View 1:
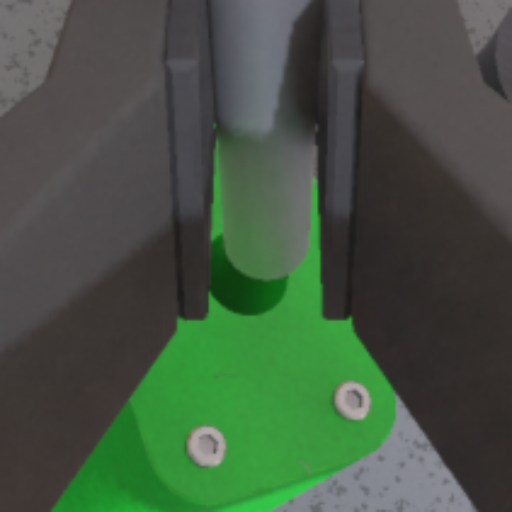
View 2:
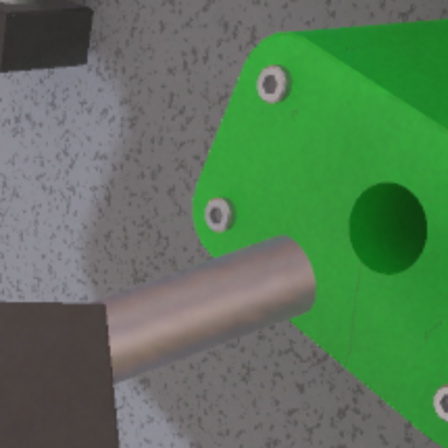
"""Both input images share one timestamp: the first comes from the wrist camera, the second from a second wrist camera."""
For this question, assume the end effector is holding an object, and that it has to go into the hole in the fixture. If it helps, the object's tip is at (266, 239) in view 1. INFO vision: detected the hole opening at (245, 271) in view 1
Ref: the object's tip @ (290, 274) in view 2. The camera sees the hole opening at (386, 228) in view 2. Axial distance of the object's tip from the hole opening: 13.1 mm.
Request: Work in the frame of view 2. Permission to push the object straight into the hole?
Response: No. Tilt the object's back end 8 deg toward the top of the picture and 18 deg to the near side, pivoting on its tip. Shift the object 0.3 cm toward the top of the picture and 0.1 cm to the near side. Then slide it straight in.
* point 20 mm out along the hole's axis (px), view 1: (316, 200)
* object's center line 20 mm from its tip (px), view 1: (265, 146)
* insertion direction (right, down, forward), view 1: [-0.34, 0.44, 0.83]
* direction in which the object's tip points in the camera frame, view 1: [0.00, 0.49, 0.87]
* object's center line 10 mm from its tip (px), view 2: (200, 307)
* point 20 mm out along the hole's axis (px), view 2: (246, 256)
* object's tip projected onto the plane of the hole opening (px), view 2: (379, 255)
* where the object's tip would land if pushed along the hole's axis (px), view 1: (223, 284)

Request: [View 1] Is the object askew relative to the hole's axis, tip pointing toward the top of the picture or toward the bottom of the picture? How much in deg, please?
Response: 1 deg down

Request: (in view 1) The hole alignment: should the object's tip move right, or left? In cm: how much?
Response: 0.2 cm right

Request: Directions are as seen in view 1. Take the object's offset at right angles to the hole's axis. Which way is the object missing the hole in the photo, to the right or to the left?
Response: It's missing it to the left.
